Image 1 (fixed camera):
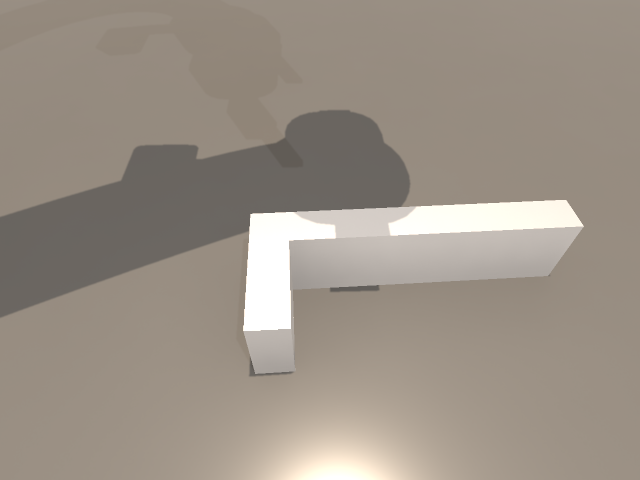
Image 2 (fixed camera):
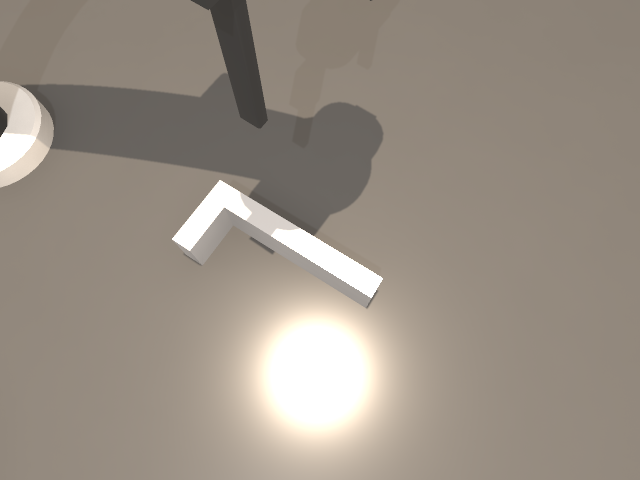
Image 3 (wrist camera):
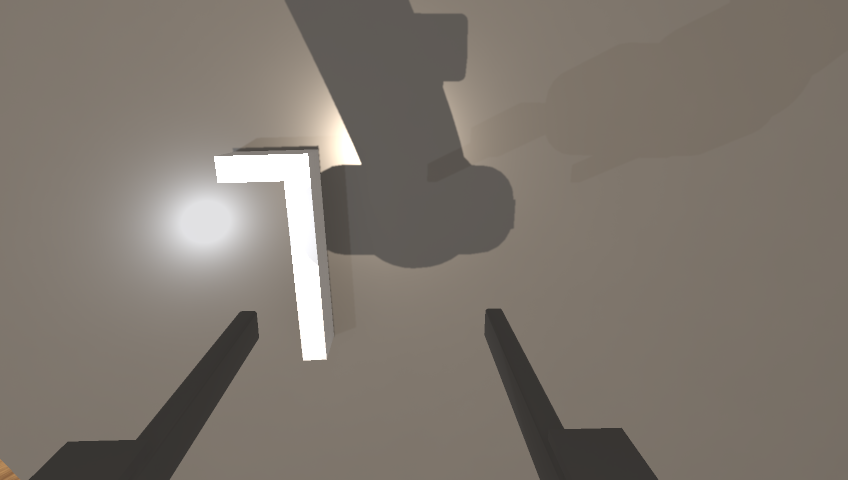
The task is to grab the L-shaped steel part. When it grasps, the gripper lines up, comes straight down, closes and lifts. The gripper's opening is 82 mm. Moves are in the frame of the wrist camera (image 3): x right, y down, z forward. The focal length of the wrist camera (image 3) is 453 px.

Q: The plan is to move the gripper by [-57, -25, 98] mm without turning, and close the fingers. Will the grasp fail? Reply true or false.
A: true
